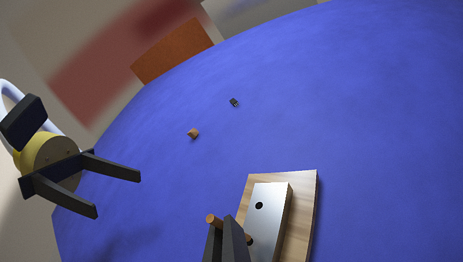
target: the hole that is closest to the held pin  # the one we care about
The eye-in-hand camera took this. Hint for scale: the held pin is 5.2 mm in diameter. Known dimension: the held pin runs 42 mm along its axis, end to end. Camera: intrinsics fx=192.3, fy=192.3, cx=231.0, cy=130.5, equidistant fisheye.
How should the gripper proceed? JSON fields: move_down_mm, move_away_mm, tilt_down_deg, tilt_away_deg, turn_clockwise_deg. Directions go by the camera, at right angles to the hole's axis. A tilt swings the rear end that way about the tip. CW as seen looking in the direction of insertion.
{"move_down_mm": 1.7, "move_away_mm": -1.9, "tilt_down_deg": -2, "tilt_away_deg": 1, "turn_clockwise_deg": 0}
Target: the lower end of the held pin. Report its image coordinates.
[247, 238]
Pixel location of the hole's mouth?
[249, 241]
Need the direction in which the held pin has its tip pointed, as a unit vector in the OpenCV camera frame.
[0.51, 0.64, 0.58]
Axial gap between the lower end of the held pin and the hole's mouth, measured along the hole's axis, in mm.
1.1 mm
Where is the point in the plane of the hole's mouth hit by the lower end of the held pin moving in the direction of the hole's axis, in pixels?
[248, 238]
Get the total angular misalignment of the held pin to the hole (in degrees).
2°
